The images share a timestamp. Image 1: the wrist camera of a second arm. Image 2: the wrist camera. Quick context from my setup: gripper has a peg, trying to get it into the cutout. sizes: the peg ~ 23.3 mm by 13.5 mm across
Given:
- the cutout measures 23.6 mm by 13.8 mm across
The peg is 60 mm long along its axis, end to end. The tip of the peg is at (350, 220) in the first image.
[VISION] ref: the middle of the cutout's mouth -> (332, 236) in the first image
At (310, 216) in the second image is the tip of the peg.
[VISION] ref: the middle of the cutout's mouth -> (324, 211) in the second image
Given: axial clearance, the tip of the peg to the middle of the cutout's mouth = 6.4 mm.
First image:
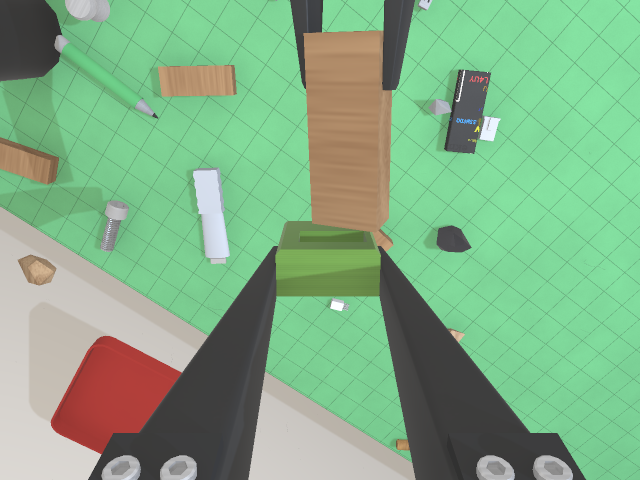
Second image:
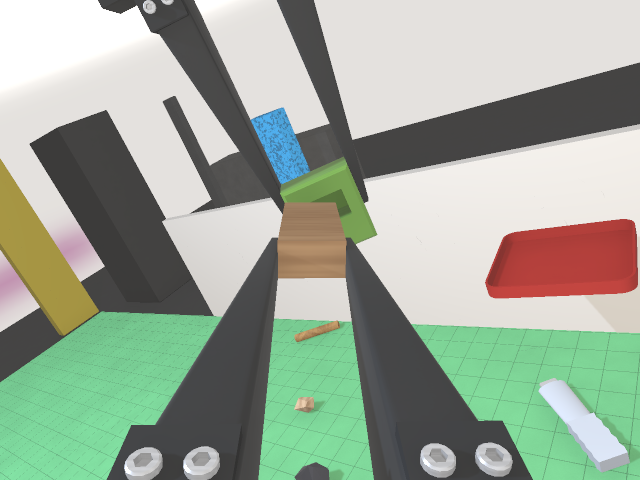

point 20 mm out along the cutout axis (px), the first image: (332, 180)
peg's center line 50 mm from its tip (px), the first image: (349, 68)
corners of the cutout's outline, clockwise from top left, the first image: (300, 231), (363, 231), (367, 242), (298, 242)
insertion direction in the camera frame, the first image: [0.00, 0.96, 0.30]
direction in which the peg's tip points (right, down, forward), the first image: [0.03, 0.91, 0.41]
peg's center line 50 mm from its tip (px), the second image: (311, 250)
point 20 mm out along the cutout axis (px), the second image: (326, 227)
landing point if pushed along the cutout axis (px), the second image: (309, 211)
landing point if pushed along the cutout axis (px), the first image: (350, 238)

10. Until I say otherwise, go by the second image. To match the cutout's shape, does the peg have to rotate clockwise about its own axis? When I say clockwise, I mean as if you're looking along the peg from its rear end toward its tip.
no

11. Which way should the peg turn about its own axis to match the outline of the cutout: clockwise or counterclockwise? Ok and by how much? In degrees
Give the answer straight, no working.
counterclockwise, 25 degrees

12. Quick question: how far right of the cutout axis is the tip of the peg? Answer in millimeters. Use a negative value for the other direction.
-6.7

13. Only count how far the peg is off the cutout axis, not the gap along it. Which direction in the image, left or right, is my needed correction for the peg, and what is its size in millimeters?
Right, 6.7 mm

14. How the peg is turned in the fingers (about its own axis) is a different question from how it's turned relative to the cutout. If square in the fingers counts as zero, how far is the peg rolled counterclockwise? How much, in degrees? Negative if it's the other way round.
0

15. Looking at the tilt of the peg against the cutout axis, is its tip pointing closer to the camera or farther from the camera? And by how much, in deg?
farther, 7 degrees
